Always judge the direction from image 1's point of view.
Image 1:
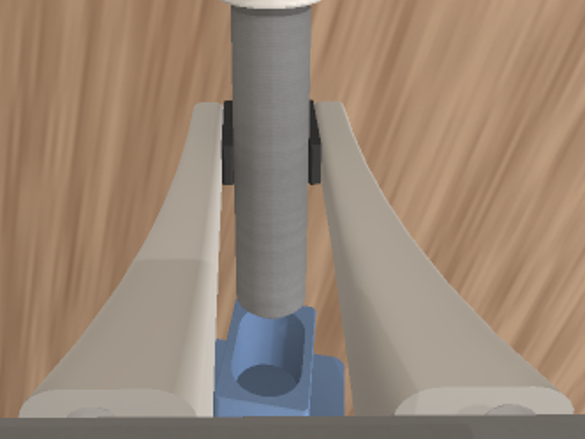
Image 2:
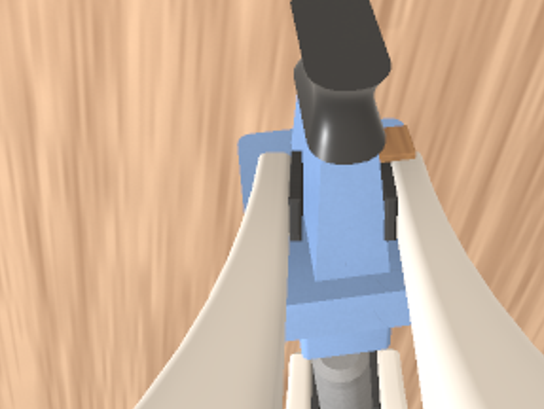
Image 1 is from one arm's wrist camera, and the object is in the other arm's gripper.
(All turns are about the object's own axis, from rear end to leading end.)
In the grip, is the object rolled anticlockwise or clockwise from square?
Clockwise
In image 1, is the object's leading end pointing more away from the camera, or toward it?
Toward
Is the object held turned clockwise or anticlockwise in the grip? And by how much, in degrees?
8 deg clockwise
